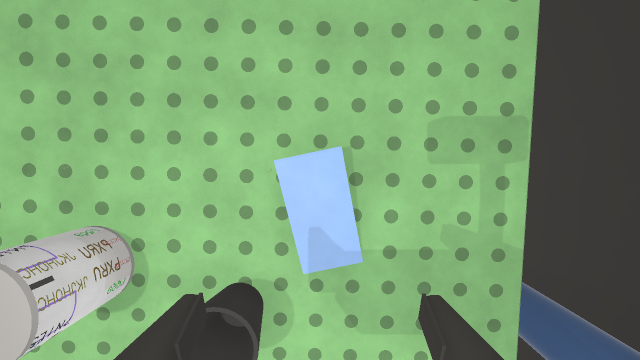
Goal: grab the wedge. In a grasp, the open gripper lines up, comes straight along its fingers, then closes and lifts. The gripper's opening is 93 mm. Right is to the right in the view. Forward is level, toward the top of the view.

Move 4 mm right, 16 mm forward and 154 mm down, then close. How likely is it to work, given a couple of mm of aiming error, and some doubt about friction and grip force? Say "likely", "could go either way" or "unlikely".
could go either way
